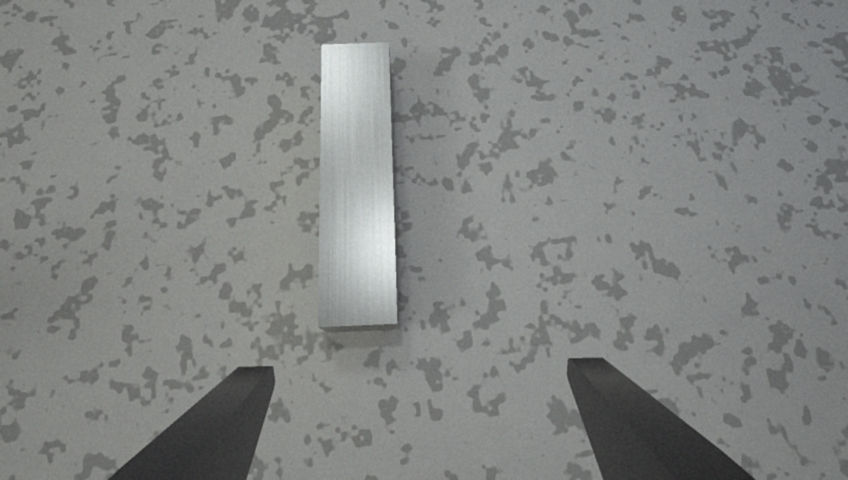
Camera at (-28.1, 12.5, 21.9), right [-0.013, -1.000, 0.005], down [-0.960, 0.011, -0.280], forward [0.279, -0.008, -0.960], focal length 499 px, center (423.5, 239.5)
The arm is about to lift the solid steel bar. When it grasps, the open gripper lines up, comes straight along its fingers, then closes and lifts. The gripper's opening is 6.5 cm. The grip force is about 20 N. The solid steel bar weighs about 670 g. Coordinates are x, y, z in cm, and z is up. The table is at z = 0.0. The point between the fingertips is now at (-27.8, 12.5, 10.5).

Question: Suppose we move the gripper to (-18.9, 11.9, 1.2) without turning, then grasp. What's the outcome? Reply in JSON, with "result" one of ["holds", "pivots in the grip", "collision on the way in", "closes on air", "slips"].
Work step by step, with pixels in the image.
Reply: Open fingertips: (359, 173) and (504, 169)
Their height above the table: 1.2 cm
Way in: a finger hits the solid steel bar at (344, 183).
Answer: {"result": "collision on the way in"}

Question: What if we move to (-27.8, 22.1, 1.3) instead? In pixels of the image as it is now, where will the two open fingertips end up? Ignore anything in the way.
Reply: (96, 382) and (261, 377)

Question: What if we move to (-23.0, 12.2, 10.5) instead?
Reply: (300, 175) and (561, 170)

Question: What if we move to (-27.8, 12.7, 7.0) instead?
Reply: (302, 376) and (527, 370)

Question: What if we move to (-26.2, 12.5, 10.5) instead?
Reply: (279, 302) and (560, 295)
